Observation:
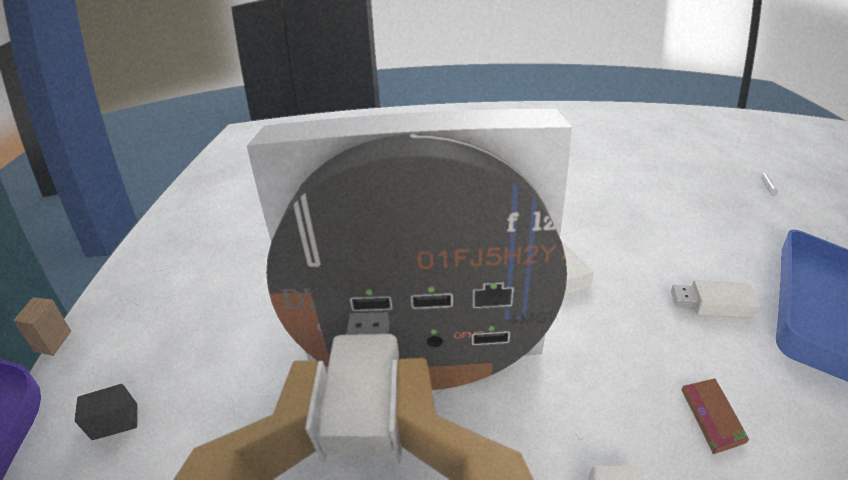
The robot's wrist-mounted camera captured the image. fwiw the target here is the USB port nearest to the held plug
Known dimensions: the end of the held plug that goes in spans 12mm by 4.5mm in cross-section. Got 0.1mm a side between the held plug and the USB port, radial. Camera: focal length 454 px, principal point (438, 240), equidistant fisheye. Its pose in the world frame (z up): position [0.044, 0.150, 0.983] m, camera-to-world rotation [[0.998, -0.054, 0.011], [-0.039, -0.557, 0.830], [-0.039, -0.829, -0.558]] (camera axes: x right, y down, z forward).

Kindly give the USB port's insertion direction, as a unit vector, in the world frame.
[0.01, 1.00, 0.00]
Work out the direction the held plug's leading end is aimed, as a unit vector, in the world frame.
[0.01, 1.00, 0.00]
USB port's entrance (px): (371, 303)
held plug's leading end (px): (369, 317)
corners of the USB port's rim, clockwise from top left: (351, 299), (389, 297), (390, 308), (353, 309)
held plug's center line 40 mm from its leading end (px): (357, 425)
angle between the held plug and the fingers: 0 degrees
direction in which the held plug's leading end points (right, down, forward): [-0.03, -0.56, 0.83]
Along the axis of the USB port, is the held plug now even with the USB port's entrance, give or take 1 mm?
no
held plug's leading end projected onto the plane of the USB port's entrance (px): (371, 303)
